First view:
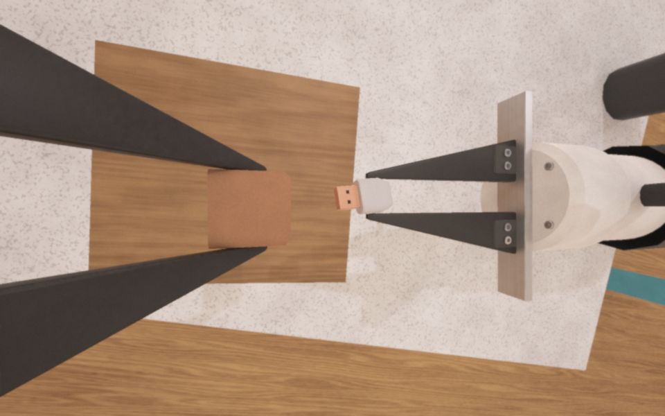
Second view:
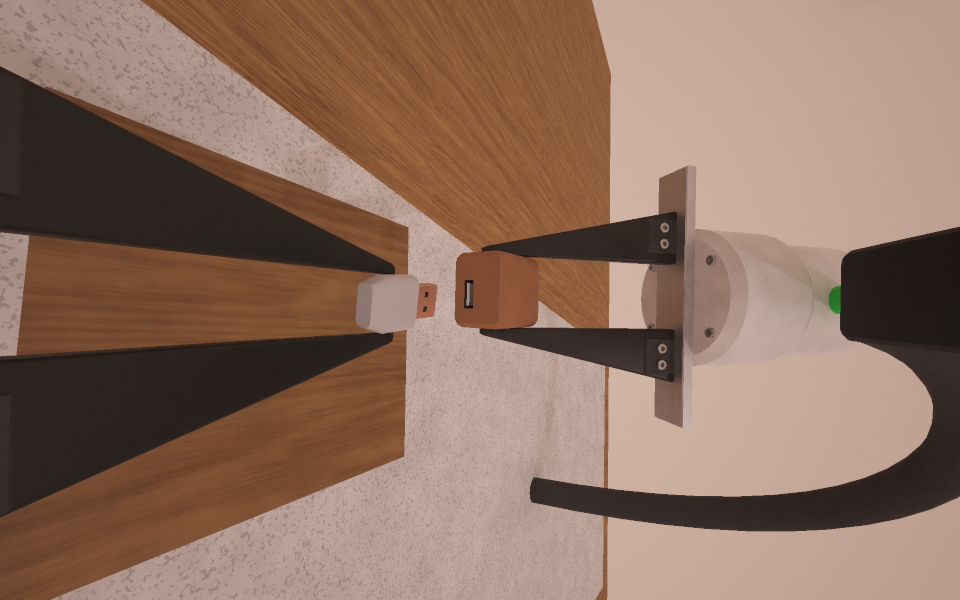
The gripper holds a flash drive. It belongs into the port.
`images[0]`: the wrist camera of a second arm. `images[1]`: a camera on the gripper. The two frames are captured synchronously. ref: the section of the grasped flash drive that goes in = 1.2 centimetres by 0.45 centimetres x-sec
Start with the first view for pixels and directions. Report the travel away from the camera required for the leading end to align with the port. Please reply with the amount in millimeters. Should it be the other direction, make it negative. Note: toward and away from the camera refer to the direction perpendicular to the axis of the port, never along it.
2

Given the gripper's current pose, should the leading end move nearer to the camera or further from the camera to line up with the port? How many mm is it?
2 mm further

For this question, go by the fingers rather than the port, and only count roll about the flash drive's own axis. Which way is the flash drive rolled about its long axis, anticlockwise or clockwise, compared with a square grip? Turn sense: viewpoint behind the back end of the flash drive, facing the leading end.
Clockwise

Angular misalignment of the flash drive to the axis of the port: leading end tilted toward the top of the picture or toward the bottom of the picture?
Down

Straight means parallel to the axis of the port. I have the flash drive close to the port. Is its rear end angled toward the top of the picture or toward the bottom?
Top

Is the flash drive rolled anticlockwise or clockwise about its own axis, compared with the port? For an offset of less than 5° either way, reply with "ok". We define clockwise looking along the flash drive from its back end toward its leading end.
Clockwise
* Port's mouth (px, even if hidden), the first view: (285, 204)
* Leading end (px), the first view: (336, 198)
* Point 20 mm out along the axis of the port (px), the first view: (324, 204)
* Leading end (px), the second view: (431, 299)
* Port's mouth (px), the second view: (468, 294)
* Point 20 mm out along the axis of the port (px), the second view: (439, 292)
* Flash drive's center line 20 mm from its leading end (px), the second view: (391, 303)
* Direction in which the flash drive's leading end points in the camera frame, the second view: [0.57, -0.06, 0.82]
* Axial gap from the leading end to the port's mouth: 26 mm
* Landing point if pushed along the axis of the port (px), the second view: (471, 301)
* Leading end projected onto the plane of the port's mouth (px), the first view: (285, 198)
